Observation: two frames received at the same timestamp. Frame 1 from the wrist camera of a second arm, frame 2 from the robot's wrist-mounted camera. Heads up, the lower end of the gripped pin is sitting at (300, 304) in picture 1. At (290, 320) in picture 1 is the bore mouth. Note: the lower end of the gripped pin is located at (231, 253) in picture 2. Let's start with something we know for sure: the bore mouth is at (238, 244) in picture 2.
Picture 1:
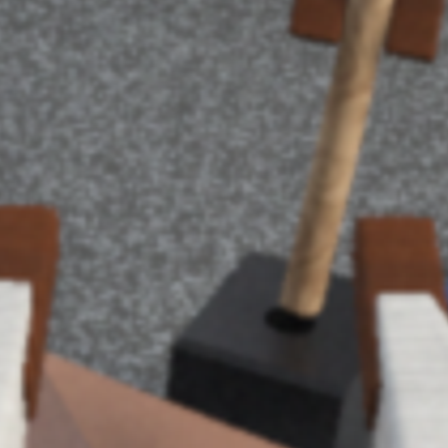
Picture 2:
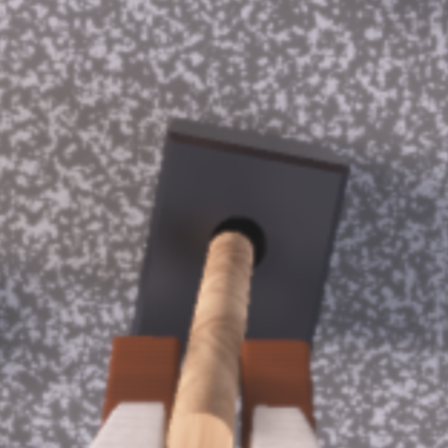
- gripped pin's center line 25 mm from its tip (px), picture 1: (329, 179)
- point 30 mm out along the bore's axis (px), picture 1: (313, 176)
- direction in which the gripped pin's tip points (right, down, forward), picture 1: [-0.19, 0.93, 0.30]
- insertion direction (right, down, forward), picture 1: [-0.11, 0.90, 0.41]
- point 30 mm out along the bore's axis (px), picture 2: (241, 278)
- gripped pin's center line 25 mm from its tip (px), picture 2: (223, 302)
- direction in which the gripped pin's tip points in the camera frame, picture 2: [0.06, -0.31, 0.95]
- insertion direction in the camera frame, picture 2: [0.00, -0.19, 0.98]
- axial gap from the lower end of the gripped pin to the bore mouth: 3.2 mm
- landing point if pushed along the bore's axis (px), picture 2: (230, 249)
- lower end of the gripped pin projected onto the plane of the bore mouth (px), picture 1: (297, 319)

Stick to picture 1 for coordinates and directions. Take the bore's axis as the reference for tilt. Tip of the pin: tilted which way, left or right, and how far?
4° to the left

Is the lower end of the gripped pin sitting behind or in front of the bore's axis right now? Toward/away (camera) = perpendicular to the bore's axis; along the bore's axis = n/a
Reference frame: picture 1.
behind

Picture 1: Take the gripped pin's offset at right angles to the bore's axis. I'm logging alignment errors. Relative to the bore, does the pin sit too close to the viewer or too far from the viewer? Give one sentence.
It sits too far from the viewer.

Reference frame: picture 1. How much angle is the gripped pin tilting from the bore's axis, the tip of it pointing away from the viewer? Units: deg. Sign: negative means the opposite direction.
-7

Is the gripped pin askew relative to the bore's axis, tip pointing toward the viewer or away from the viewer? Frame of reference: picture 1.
toward

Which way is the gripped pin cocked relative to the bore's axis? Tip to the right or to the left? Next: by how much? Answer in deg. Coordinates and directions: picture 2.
right, 3°

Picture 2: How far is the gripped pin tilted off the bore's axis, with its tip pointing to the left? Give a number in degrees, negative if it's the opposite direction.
-3
